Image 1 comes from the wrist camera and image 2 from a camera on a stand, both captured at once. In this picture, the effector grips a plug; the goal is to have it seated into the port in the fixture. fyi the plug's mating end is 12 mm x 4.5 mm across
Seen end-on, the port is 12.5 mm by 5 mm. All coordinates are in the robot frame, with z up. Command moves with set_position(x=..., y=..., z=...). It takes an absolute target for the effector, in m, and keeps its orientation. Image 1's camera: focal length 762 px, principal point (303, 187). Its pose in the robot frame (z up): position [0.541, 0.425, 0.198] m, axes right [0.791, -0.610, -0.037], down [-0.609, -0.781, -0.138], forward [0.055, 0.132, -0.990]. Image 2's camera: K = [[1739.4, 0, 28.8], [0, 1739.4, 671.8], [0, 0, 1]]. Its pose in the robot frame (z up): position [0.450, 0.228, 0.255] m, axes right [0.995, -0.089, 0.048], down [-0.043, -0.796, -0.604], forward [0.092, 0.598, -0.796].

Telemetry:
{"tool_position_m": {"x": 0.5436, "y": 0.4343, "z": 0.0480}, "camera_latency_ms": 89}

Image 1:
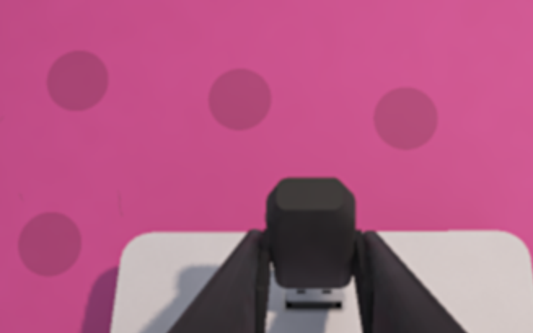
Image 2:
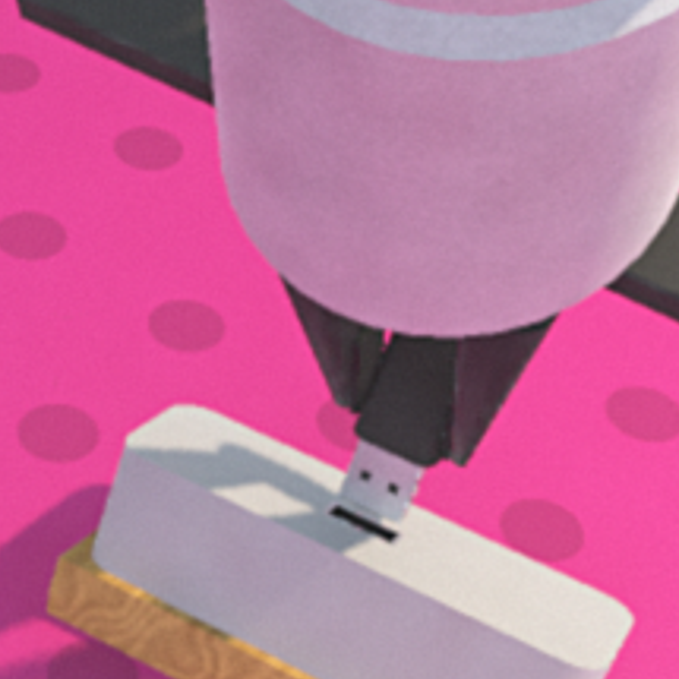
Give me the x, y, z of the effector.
{"x": 0.5436, "y": 0.4343, "z": 0.0480}
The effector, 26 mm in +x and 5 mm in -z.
set_position(x=0.5696, y=0.4343, z=0.0430)
